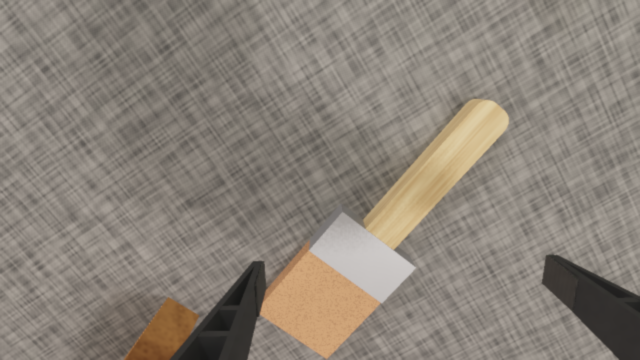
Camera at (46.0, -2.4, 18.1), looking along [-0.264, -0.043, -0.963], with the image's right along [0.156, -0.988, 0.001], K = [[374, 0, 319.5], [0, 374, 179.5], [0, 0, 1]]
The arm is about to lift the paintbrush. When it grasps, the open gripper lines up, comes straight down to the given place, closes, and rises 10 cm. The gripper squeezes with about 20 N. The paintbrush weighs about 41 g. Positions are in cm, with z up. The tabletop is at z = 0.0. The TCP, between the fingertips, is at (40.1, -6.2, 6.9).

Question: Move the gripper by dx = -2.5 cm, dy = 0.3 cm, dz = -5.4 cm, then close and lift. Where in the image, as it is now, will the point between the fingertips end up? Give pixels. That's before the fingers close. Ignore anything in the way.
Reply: (363, 260)

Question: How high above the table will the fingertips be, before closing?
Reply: 1.5 cm

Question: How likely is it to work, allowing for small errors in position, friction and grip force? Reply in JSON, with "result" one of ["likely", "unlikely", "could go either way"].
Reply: {"result": "could go either way"}

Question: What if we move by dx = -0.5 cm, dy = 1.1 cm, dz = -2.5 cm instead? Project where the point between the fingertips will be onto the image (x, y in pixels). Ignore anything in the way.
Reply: (361, 246)

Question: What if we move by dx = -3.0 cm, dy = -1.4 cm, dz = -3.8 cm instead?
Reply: (401, 292)
